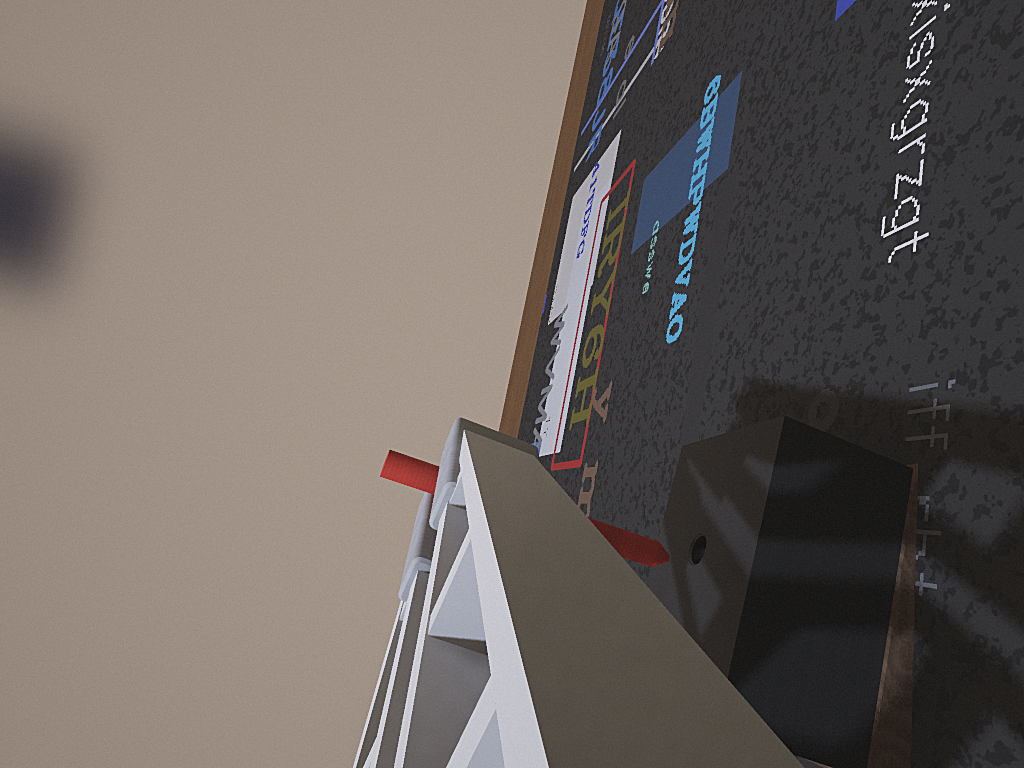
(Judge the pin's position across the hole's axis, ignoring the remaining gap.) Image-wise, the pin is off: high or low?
Low
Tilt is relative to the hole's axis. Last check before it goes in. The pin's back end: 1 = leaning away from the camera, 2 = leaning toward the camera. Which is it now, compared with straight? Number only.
2
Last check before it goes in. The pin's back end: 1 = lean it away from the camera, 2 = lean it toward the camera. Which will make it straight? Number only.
1
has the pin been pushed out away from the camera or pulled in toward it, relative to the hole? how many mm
pulled in toward the camera, 3 mm
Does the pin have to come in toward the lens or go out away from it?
out
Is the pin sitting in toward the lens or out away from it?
in
